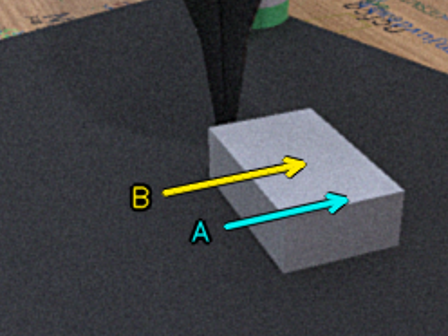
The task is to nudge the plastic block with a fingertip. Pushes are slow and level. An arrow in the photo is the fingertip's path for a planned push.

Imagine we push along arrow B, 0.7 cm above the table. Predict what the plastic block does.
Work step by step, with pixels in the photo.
The push goes from (165, 192) to (301, 164).
In the photo, it goes mostly right.
The center of mass is at (298, 183). Projected to the push's height, it's at (297, 196).
The push's line passes above the center of mass.
Pushing right, above the center of mass, turns it clockwise.
Answer: It slides, and turns clockwise by about 45° (seen from above).
